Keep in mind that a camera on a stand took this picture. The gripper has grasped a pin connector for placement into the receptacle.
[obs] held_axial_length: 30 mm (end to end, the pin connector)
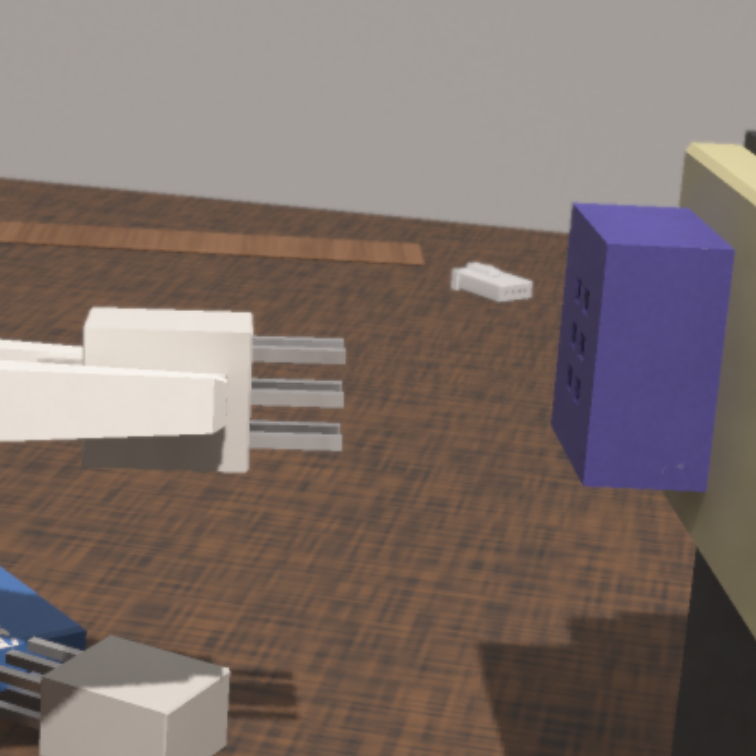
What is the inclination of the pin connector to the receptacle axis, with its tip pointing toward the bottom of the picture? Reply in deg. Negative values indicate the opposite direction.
-1
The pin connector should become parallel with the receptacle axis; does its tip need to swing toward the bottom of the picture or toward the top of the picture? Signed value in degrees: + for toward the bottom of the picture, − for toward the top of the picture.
1
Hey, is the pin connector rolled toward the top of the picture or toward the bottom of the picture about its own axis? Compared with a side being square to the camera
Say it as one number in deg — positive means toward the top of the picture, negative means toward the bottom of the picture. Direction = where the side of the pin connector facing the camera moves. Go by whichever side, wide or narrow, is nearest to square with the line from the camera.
-14
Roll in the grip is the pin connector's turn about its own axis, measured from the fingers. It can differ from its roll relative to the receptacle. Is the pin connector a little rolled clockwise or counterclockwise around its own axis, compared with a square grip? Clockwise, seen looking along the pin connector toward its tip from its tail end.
Clockwise
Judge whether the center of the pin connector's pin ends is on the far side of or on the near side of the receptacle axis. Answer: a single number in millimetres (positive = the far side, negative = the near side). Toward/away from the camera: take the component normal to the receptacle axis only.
9.3
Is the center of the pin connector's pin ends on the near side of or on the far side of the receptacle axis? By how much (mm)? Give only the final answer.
9.3 mm to the far side
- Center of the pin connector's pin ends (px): (342, 394)
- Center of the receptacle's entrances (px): (577, 340)
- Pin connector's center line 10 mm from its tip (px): (255, 391)
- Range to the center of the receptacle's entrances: 23.0 cm
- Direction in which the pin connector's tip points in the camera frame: [1.00, 0.03, 0.00]
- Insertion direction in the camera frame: [1.00, 0.04, 0.03]
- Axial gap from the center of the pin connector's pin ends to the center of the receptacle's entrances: 25.1 mm
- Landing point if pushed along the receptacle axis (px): (559, 403)
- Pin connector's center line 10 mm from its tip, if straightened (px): (256, 390)
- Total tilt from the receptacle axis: 2 degrees
